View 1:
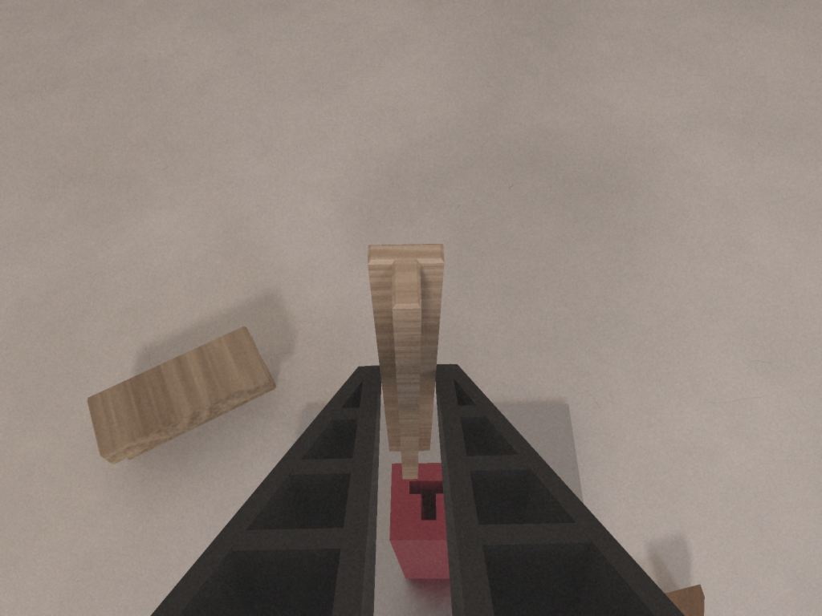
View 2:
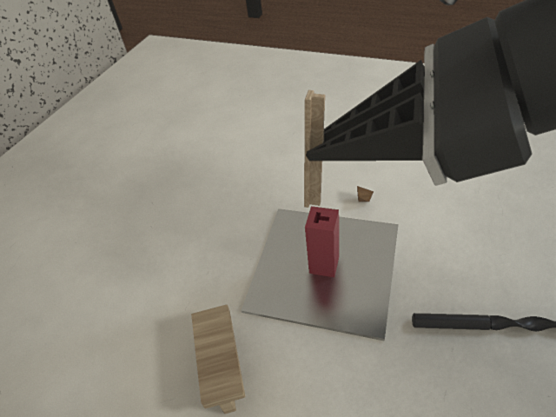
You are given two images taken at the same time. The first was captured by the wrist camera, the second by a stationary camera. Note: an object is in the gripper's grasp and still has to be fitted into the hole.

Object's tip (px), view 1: (409, 459)
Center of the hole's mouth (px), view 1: (428, 500)
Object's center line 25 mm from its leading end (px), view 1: (409, 427)
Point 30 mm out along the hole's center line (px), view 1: (423, 465)
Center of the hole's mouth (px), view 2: (322, 218)
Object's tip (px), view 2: (312, 203)
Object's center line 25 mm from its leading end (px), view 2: (313, 177)
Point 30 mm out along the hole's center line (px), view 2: (320, 190)
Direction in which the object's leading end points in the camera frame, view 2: [0.04, 0.72, 0.70]
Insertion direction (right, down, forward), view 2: [0.11, 0.68, 0.73]
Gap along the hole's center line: 19.7 mm
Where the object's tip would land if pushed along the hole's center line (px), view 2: (314, 221)
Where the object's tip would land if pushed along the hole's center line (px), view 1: (414, 482)
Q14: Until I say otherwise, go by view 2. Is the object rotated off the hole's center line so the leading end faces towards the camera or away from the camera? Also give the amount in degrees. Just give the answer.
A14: 3° towards
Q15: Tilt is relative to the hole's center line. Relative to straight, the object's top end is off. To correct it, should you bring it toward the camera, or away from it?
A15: toward
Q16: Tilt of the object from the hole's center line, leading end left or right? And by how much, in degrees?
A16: 4° left
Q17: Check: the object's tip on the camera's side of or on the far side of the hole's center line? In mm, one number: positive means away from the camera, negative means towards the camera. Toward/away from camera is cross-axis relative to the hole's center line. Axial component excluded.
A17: -2.7
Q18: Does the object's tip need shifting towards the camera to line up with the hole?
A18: No
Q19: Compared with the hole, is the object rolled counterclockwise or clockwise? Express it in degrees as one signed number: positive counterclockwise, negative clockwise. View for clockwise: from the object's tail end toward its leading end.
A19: 2
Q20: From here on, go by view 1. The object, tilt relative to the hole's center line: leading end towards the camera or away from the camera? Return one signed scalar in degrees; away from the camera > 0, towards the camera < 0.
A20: 4
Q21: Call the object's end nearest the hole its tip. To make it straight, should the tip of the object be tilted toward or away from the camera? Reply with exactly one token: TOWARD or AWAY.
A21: TOWARD
